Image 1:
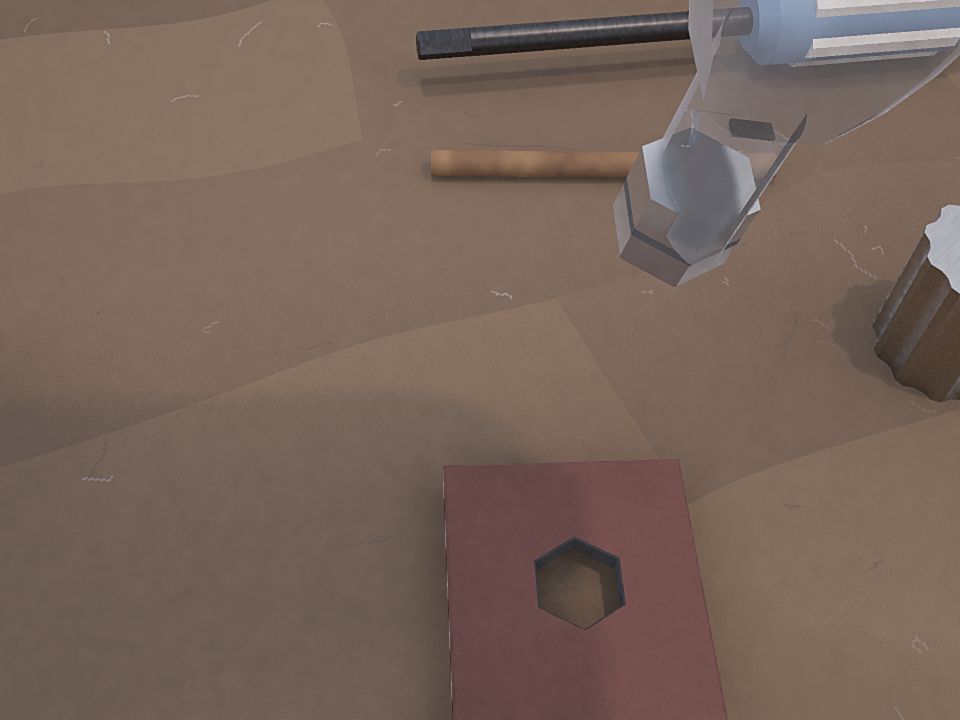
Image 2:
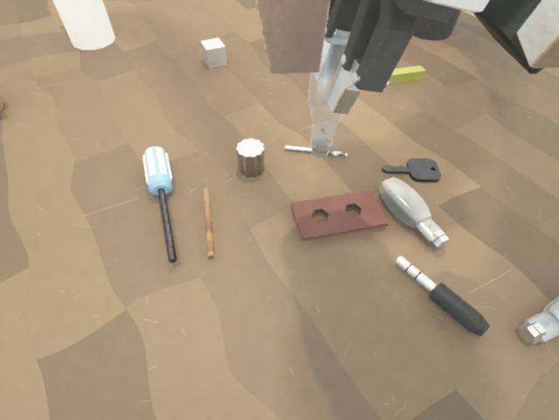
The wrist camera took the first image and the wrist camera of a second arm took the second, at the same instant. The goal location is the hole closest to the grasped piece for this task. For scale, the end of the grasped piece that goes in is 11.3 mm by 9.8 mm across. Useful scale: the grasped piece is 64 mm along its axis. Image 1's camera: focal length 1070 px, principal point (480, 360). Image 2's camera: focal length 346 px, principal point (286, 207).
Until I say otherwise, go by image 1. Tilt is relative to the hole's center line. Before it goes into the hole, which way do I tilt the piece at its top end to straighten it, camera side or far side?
Far side
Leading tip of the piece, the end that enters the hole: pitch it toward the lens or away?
Toward the lens
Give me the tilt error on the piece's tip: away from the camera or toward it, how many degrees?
Away from the camera, 2°
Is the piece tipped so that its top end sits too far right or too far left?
right
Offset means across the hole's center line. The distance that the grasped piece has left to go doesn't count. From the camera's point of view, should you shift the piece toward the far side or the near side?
The near side
